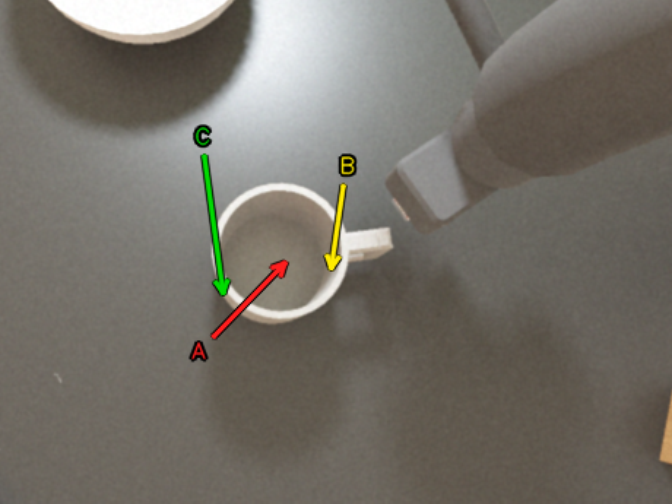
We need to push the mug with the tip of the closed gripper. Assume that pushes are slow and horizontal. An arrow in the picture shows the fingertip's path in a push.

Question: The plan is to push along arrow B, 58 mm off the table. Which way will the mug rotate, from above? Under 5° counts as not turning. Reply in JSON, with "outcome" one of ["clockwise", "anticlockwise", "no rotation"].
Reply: {"outcome": "clockwise"}
